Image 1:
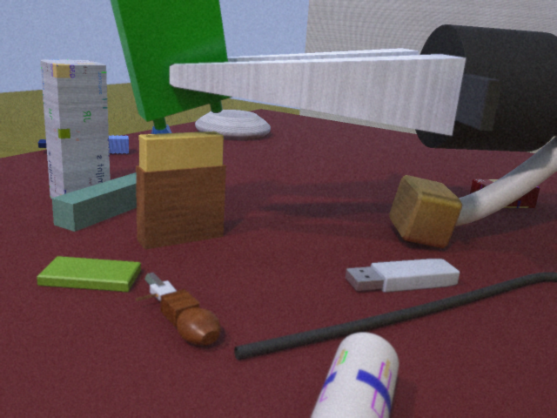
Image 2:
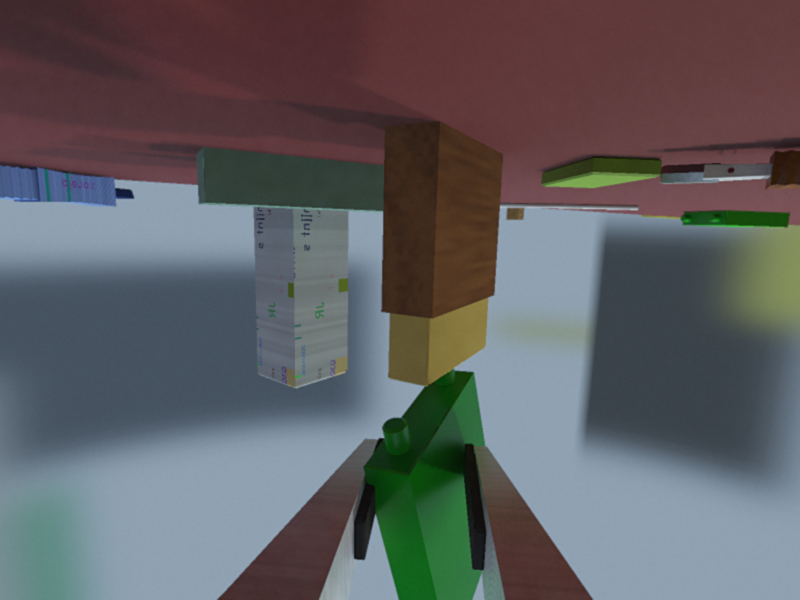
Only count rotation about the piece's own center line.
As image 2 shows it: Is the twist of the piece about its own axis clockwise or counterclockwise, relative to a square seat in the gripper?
clockwise
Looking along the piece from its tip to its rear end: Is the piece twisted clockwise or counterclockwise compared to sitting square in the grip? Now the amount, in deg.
clockwise, 22°
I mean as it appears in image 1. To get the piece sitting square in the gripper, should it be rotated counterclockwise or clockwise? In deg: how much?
clockwise, 22°
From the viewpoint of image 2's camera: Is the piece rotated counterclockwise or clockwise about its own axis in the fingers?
clockwise
